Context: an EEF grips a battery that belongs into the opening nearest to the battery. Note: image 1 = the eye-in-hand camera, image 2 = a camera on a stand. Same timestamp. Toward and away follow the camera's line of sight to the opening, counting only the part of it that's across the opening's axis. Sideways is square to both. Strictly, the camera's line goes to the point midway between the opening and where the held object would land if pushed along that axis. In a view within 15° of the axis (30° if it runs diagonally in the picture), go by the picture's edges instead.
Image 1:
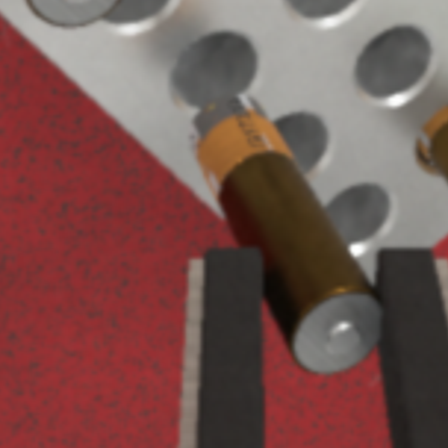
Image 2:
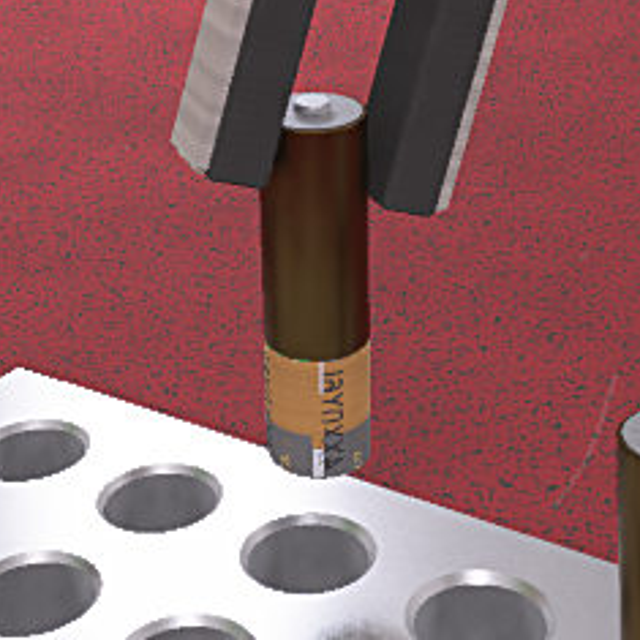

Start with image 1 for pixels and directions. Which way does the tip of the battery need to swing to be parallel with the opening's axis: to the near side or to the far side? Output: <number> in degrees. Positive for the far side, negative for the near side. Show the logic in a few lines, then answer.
If it were straight, the battery would be seen about 42° from end-on
It's seen about 38° from end-on
Its tail end leans 42 - 38 = 4° to the near side, so its tip points to the far side
Final answer: -4
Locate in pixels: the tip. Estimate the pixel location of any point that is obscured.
[227, 128]
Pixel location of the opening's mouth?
[218, 74]
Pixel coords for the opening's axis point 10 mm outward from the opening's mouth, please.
[235, 105]
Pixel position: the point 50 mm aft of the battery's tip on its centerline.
[340, 333]
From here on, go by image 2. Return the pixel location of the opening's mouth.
[307, 551]
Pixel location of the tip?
[318, 450]
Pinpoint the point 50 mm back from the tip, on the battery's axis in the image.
[312, 110]
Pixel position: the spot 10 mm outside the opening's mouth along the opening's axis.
[302, 487]
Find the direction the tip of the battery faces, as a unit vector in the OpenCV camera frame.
[0.03, 0.96, 0.28]
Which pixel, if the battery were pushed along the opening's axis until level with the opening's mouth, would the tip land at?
[325, 542]
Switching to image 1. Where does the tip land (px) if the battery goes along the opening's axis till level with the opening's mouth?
[202, 83]
